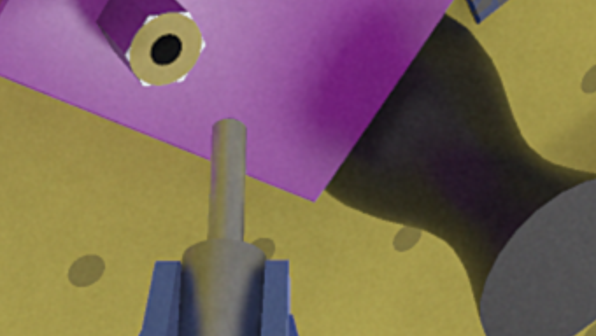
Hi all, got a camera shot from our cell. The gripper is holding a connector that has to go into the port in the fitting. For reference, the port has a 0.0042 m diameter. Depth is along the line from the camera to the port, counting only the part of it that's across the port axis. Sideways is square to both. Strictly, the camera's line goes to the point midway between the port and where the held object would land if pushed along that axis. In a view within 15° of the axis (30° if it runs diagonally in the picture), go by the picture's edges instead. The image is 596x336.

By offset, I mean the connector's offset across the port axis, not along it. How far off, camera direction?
4.1 mm too far from the camera.
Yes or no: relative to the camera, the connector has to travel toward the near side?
Yes
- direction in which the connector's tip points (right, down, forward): [0.00, -0.88, 0.47]
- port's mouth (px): (166, 49)
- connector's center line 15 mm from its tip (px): (225, 237)
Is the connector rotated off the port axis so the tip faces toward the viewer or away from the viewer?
toward
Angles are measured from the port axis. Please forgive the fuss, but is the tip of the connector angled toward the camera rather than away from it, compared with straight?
Yes
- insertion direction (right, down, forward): [-0.49, -0.59, 0.64]
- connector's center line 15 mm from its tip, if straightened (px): (293, 194)
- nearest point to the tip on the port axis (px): (213, 101)
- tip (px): (229, 125)
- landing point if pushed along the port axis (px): (182, 73)
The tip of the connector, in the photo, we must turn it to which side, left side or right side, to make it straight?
left
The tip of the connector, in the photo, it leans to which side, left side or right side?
right
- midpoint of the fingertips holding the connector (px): (225, 279)
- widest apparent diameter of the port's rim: 36 px
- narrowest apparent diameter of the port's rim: 29 px
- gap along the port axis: 12.6 mm
